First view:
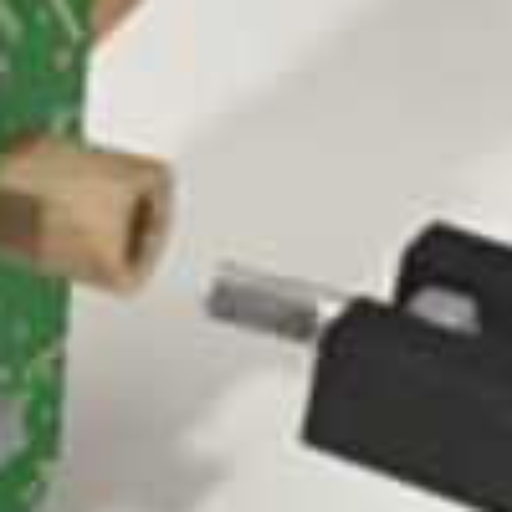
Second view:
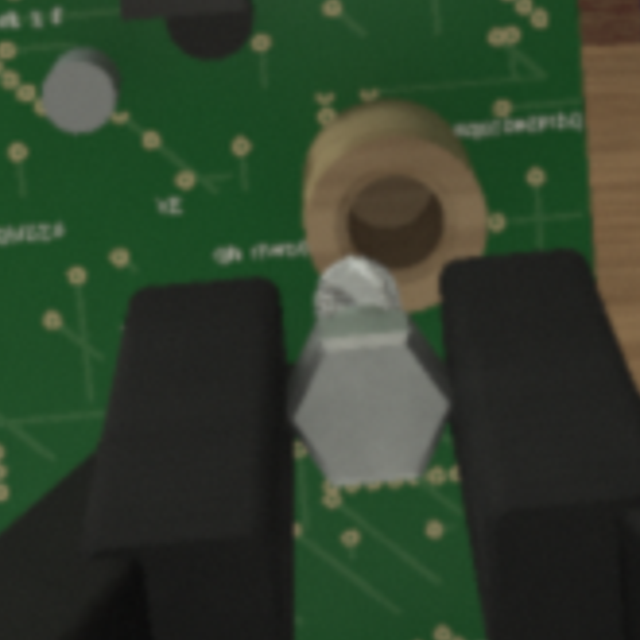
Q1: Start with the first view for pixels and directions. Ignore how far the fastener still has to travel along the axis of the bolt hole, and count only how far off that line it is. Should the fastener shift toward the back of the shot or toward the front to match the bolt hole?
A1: Toward the back
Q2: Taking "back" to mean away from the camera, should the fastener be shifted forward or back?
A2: back
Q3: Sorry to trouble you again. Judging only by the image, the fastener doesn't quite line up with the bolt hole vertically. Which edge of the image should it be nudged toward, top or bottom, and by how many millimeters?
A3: Top, 4 mm
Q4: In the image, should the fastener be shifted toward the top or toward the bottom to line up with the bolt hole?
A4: Toward the top
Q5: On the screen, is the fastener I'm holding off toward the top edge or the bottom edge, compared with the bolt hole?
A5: bottom
